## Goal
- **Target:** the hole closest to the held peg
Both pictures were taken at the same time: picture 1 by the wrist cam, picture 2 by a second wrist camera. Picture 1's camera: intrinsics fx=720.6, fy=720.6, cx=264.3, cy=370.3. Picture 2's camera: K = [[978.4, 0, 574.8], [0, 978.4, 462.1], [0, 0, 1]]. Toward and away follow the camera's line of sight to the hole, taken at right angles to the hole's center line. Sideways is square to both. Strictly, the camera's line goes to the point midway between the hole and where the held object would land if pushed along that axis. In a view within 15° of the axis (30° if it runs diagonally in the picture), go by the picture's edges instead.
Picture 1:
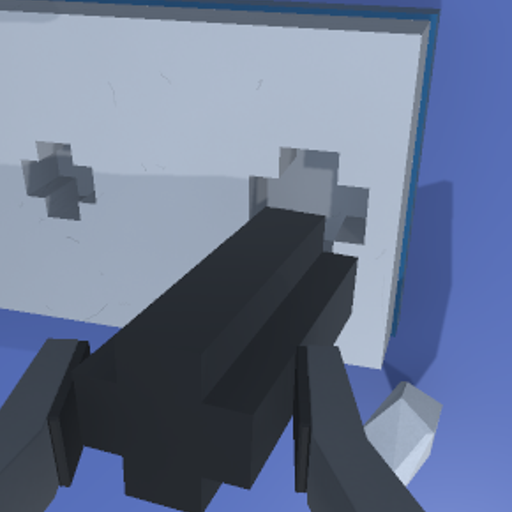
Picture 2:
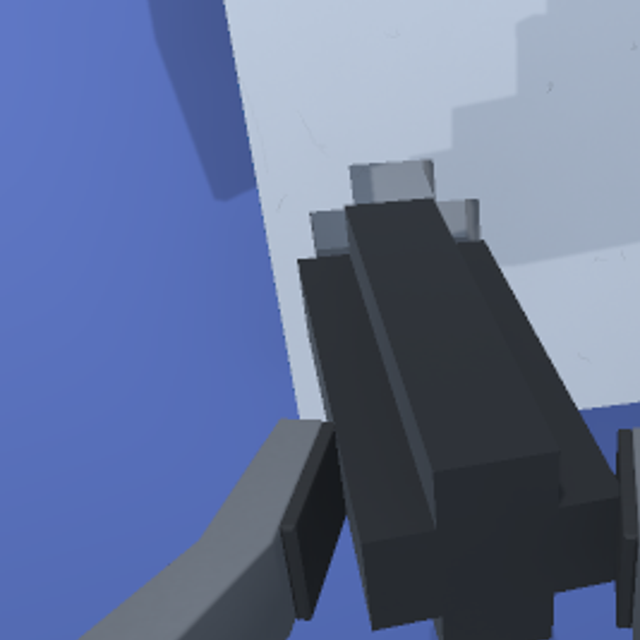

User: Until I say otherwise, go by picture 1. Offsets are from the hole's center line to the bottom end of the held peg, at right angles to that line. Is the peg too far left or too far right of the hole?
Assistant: right
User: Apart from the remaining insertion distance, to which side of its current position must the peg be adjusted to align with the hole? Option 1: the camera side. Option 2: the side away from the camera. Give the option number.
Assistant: 1
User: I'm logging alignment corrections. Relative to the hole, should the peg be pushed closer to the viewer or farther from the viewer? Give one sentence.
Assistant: It should be pushed closer to the viewer.
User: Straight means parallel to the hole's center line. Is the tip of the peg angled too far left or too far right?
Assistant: Too far right
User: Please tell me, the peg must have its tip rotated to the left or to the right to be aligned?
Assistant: To the left.
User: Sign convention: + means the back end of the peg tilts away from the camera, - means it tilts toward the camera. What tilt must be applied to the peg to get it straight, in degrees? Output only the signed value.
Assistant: +2
